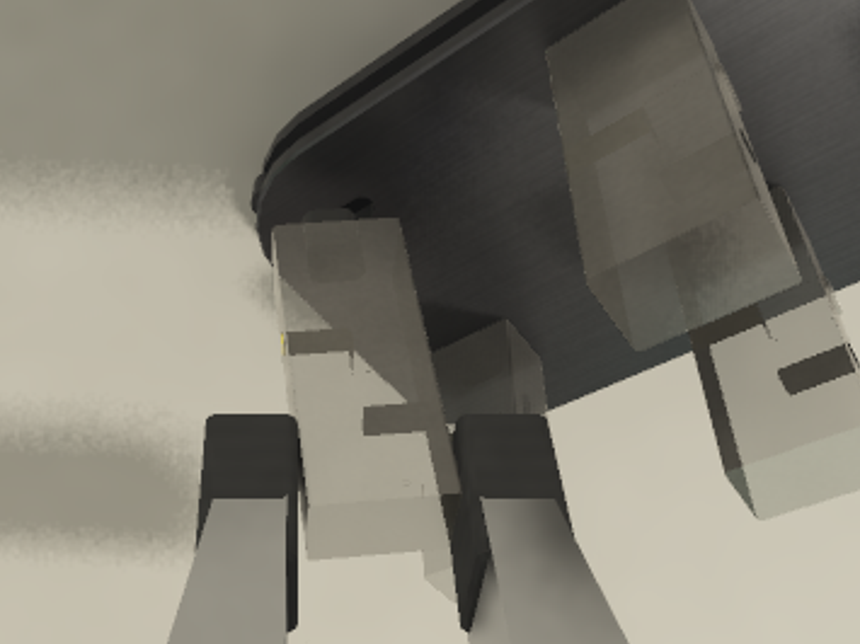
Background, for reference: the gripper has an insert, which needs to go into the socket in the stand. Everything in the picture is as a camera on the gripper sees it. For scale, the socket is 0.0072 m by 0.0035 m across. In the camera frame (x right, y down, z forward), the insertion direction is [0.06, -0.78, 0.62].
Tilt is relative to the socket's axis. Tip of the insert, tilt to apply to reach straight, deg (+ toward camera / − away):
-4°
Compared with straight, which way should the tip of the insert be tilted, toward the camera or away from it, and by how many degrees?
Away from the camera, 4°
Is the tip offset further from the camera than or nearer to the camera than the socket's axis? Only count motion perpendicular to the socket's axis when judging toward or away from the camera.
Nearer
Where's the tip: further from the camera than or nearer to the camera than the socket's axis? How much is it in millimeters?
Nearer, 3.5 mm
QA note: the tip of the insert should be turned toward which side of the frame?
Right
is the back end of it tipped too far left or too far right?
right
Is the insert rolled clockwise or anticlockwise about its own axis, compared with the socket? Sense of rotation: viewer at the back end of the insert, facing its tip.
Clockwise
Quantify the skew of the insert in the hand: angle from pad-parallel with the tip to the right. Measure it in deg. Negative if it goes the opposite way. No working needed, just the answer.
-6
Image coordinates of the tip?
(328, 218)
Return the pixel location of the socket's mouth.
(350, 215)
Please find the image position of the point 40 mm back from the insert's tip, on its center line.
(373, 477)
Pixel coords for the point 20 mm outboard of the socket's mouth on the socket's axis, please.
(345, 317)
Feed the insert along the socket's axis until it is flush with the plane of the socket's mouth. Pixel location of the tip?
(330, 192)
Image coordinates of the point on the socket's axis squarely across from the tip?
(349, 241)
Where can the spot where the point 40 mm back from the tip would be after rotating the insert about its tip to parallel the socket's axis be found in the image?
(311, 462)
